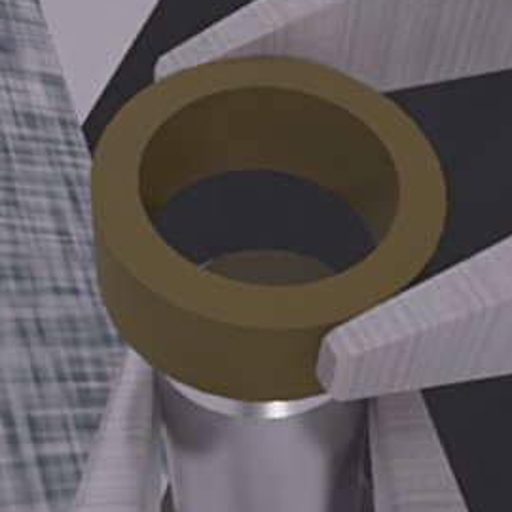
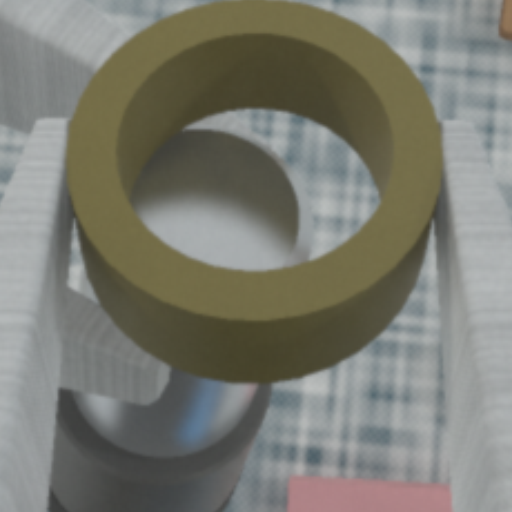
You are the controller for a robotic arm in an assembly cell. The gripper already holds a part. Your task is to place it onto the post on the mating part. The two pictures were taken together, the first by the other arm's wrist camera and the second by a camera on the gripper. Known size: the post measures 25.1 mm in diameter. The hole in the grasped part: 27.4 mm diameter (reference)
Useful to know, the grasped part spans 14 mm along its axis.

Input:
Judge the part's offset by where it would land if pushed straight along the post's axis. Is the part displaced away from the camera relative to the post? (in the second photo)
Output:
No

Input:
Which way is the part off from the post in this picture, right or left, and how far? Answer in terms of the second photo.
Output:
Right, 5.3 mm

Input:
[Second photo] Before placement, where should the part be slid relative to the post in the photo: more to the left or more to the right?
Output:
It should be slid more to the left.

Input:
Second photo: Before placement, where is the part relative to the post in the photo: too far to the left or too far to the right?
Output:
It's too far to the right.

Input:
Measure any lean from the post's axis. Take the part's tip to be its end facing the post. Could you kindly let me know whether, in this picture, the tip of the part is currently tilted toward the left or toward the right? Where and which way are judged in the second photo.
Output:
The tip is tilted toward the right.

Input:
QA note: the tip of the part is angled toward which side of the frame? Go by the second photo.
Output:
Right

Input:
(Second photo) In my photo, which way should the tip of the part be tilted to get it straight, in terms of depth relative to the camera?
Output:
Toward the camera

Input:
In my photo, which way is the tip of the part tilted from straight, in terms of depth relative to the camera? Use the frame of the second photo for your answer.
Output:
Away from the camera

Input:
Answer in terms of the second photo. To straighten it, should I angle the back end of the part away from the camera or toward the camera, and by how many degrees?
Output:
Away from the camera, 3 degrees
